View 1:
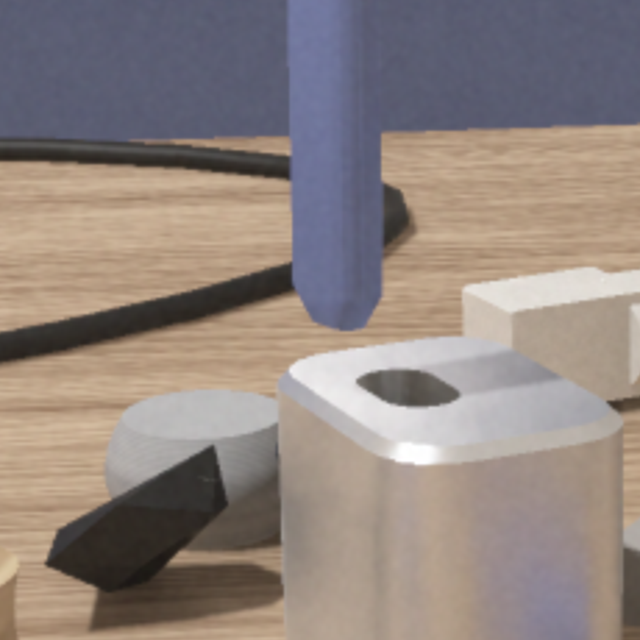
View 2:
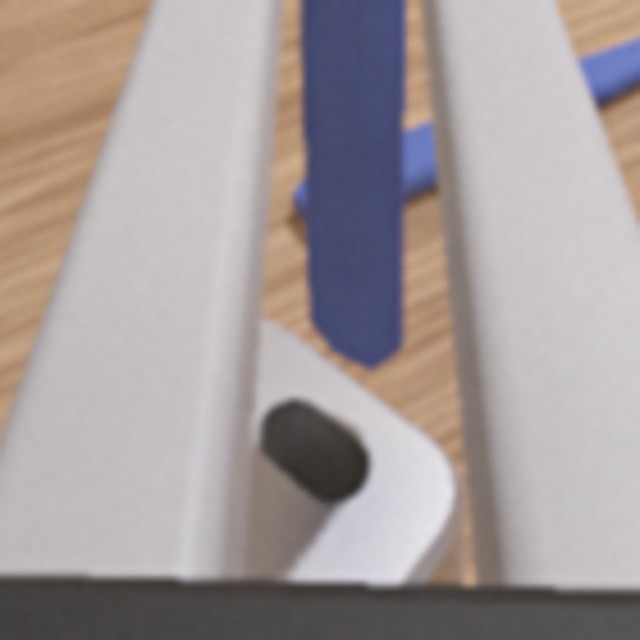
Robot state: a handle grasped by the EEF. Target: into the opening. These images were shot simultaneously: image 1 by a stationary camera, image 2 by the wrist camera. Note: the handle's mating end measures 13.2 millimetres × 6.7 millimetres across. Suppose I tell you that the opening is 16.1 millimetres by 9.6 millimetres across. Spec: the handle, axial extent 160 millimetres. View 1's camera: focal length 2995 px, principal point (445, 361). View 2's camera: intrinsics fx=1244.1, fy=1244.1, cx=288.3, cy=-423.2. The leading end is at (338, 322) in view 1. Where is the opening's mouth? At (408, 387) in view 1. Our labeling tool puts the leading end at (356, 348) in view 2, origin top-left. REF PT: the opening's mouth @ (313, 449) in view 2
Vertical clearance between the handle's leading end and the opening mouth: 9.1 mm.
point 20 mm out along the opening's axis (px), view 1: (405, 222)
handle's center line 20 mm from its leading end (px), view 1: (335, 153)
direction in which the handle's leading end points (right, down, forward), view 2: [0.03, 0.95, 0.32]
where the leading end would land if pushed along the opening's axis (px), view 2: (357, 401)
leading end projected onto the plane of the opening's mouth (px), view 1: (340, 397)
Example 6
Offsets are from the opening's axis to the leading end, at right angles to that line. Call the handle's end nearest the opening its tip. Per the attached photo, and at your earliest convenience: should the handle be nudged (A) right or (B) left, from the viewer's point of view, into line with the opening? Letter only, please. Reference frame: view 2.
B
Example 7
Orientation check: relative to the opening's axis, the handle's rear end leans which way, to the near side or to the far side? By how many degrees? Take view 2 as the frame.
near side, 1°
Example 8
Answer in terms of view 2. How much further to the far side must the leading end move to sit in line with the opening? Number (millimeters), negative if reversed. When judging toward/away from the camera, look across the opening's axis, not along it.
-6.5
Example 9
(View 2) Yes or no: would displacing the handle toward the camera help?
Yes
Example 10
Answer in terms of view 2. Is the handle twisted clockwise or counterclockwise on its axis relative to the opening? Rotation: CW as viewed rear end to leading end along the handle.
counterclockwise
